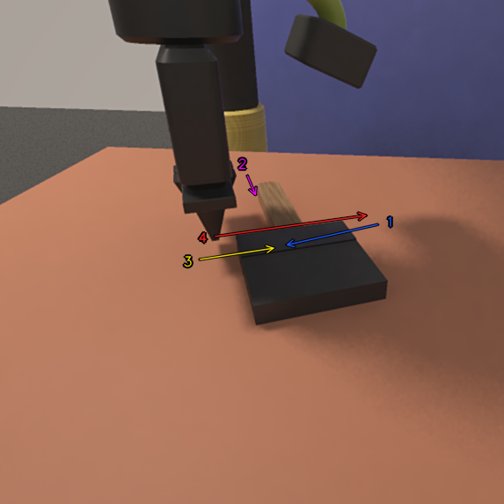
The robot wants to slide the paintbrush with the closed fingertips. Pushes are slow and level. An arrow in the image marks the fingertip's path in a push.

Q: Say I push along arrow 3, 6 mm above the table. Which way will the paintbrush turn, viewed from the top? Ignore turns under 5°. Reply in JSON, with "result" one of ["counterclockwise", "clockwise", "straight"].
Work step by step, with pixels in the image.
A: The push goes from (199, 259) to (273, 248).
In the image, it goes mostly right.
The center of mass is at (295, 245).
The push's line passes through the center of mass.
Pushing right, through the center of mass, slides it with almost no turn.
Answer: {"result": "straight"}
